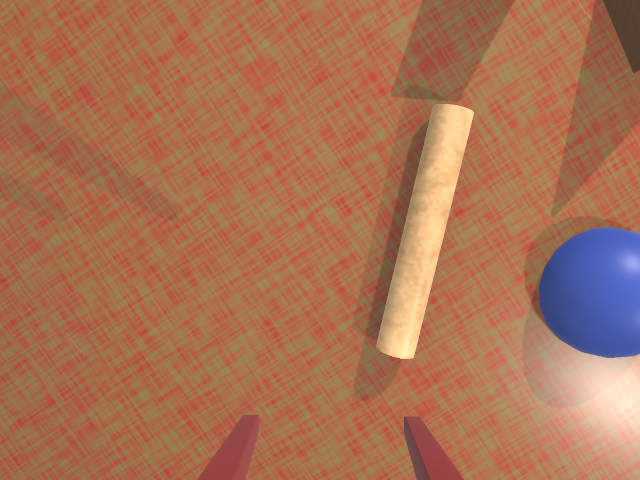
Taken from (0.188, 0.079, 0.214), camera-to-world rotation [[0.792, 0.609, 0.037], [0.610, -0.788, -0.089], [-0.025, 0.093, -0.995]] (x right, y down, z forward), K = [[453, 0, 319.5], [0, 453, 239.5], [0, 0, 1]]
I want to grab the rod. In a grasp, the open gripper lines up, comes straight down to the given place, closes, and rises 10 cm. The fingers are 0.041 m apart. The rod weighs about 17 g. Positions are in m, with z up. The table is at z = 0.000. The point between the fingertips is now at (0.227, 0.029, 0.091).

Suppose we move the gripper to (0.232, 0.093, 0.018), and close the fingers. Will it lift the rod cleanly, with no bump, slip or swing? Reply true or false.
false
